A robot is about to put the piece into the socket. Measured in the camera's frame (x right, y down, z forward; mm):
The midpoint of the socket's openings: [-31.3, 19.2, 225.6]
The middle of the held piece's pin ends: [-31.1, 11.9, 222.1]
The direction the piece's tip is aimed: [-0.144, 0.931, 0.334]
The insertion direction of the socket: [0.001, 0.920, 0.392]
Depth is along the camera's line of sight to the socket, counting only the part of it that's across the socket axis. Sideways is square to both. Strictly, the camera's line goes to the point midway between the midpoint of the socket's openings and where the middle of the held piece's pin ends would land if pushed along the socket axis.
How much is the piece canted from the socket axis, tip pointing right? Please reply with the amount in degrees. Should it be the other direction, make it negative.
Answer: -9
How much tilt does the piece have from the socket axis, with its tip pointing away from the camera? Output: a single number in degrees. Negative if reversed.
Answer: -2
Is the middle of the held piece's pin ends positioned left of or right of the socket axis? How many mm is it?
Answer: 0 mm
